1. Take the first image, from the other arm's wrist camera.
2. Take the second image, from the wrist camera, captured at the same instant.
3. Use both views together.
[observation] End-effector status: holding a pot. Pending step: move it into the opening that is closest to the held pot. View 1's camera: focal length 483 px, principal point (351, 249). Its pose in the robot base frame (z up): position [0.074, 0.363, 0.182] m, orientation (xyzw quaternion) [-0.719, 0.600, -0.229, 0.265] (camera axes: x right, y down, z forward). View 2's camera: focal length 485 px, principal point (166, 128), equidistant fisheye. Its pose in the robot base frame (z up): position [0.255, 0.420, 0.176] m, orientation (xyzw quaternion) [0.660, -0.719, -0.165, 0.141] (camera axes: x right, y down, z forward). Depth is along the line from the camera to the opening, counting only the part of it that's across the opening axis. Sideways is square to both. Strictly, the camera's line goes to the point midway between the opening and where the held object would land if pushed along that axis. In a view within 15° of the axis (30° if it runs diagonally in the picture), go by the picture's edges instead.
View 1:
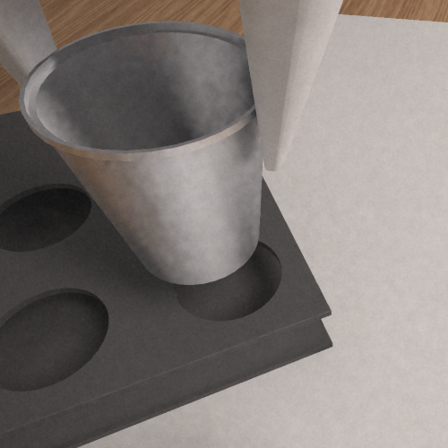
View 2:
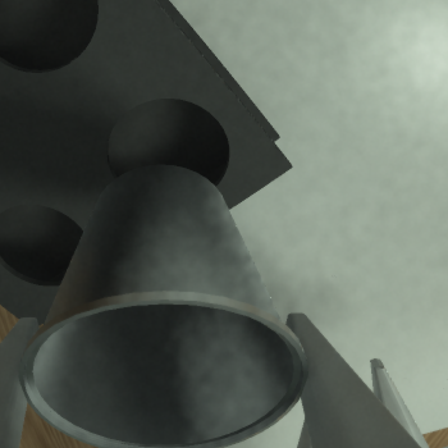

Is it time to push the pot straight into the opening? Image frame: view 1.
No. Shift the pot 5.4 mm right and 4.1 mm to the far side. Then push it straight in.
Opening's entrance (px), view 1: (228, 275)
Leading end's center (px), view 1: (199, 237)
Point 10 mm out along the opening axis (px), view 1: (223, 259)
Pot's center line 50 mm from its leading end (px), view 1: (160, 107)
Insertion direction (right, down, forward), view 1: [-0.01, 0.66, 0.76]
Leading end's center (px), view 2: (160, 222)
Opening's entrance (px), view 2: (168, 155)
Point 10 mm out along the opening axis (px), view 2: (167, 171)
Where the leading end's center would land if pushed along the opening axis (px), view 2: (163, 172)
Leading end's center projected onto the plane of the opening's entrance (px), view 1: (216, 288)
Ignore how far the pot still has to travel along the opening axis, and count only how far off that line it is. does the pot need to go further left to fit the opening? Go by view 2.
no
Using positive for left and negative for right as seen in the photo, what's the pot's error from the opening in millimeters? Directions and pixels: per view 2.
+1.5 mm
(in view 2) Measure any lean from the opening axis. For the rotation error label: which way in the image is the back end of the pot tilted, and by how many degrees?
Right, 2°
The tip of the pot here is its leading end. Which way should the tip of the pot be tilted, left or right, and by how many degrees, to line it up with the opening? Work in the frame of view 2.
Right, 2 degrees
